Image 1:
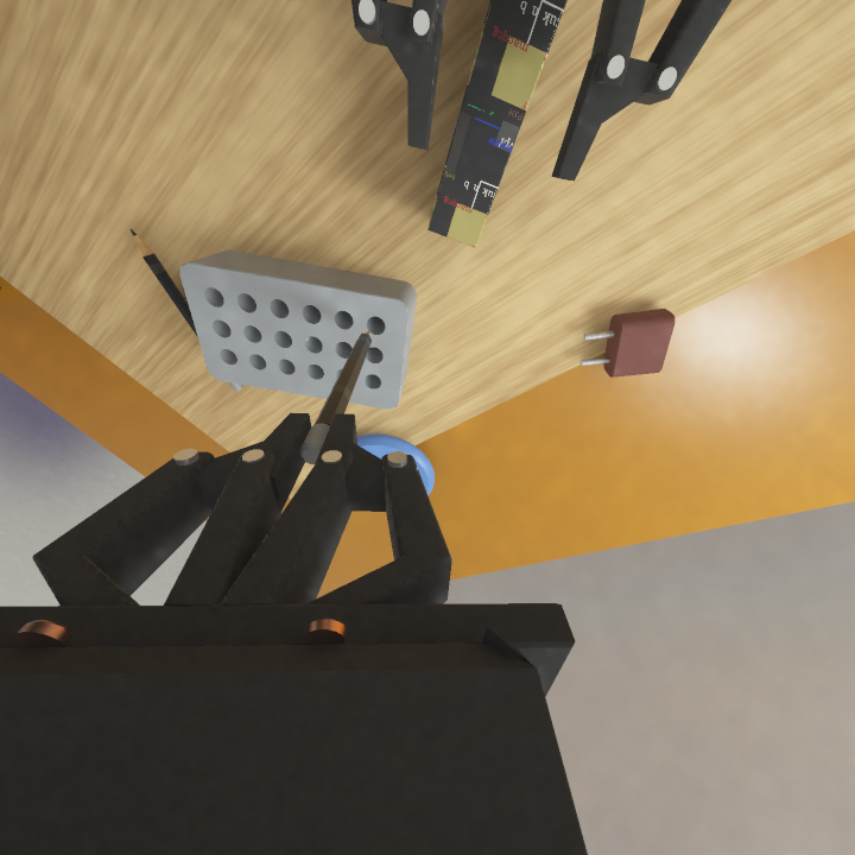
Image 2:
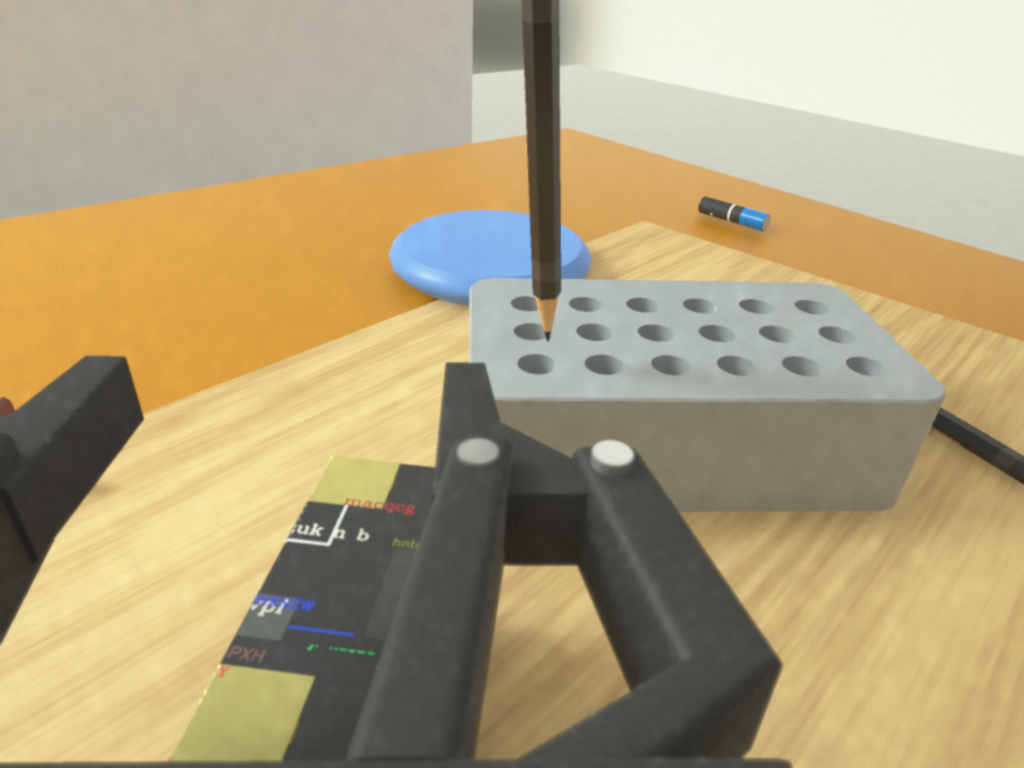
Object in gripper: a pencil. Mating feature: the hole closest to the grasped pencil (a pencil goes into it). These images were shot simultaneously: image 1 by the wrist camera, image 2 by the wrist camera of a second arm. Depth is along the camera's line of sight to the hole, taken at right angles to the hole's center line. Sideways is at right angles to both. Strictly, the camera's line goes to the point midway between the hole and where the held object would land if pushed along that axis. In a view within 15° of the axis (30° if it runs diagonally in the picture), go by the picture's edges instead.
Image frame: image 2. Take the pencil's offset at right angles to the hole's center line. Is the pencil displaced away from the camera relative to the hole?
Yes
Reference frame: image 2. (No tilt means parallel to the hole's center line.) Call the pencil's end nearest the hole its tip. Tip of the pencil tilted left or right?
Right
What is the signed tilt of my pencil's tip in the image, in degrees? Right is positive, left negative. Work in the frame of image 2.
5°
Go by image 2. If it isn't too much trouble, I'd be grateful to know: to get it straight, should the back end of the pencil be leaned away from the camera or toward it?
Away
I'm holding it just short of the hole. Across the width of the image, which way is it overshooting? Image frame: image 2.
To the right.
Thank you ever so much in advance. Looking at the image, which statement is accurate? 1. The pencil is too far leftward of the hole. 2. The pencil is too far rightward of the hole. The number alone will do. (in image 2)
2
